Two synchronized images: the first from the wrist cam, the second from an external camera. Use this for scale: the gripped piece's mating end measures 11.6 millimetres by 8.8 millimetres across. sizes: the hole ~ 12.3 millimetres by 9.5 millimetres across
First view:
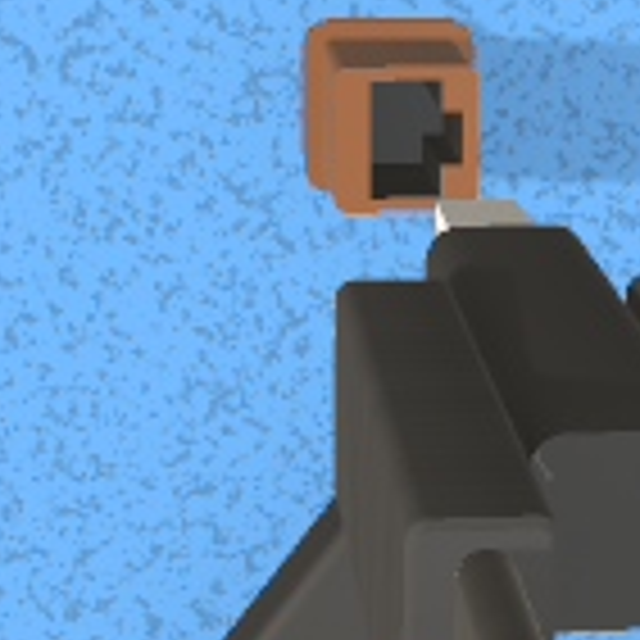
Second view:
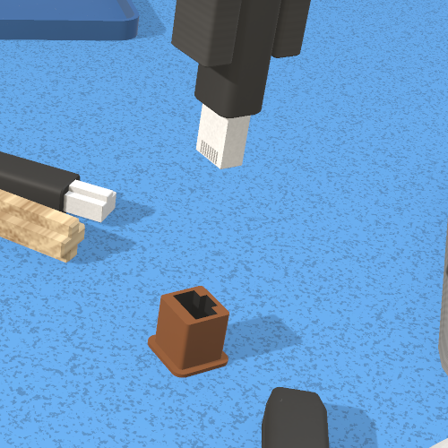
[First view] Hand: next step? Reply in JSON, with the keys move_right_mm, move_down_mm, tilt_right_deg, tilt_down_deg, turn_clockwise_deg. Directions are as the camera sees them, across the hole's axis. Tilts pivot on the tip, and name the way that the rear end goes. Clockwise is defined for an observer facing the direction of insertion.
{"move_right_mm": 0.0, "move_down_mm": 0.0, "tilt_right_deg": 0, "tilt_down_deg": 0, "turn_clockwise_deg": 0}
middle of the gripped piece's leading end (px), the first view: (474, 268)
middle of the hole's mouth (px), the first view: (406, 139)
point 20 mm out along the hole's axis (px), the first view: (431, 187)
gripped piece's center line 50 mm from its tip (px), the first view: (592, 500)
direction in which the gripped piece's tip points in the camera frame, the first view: [0.01, -0.35, 0.94]
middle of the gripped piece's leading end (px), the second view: (218, 157)
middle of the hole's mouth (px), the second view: (194, 304)
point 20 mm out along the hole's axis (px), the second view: (204, 245)
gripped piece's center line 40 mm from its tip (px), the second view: (242, 7)
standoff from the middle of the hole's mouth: 46.7 mm
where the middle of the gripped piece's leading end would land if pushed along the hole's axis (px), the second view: (195, 304)
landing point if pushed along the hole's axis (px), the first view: (406, 139)
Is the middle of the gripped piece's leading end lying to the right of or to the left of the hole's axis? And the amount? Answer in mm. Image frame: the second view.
0.0 mm
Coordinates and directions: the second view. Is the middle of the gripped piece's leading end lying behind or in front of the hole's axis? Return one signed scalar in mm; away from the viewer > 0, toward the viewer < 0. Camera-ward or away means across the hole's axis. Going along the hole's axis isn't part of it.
0.0
